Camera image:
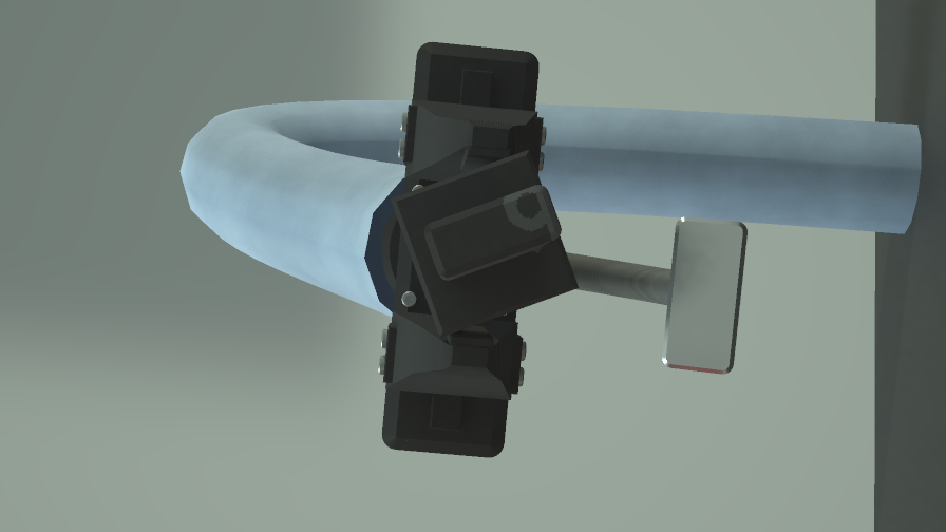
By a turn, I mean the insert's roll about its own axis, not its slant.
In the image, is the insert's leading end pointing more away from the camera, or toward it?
Toward
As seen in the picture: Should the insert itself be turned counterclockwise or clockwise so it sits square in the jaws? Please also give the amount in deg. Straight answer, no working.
25° clockwise
